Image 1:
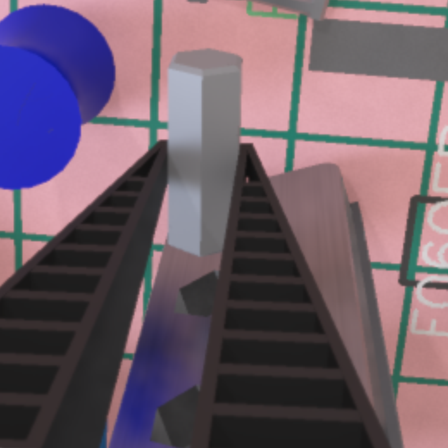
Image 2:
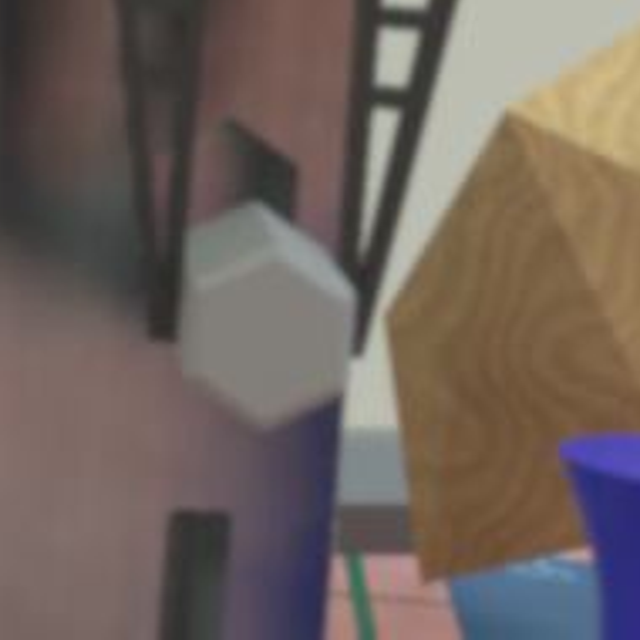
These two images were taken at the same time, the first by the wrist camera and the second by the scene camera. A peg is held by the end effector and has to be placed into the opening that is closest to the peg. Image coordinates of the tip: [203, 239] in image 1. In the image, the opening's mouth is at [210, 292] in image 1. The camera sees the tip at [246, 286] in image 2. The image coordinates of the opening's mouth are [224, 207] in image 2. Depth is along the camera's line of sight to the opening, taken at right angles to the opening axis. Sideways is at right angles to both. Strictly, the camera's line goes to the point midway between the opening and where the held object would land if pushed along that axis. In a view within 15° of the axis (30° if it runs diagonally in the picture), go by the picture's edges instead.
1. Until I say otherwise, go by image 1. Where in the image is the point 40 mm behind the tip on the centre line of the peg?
[205, 79]

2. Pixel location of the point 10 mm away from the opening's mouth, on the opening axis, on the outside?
[197, 255]

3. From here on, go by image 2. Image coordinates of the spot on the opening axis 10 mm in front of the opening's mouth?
[258, 219]

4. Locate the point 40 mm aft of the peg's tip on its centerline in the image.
[268, 332]

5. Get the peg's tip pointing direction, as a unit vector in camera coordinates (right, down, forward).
[-0.02, 0.09, 1.00]

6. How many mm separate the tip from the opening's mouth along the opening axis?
9.9 mm

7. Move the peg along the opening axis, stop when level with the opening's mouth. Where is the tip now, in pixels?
[213, 273]

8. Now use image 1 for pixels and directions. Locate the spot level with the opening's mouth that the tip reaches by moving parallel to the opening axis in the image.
[216, 275]

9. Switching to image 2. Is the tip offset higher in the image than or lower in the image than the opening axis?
lower

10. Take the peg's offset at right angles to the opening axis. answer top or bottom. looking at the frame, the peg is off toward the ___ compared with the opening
bottom

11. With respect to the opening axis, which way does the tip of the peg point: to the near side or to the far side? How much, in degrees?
far side, 18 degrees

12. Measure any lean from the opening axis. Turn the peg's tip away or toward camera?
toward
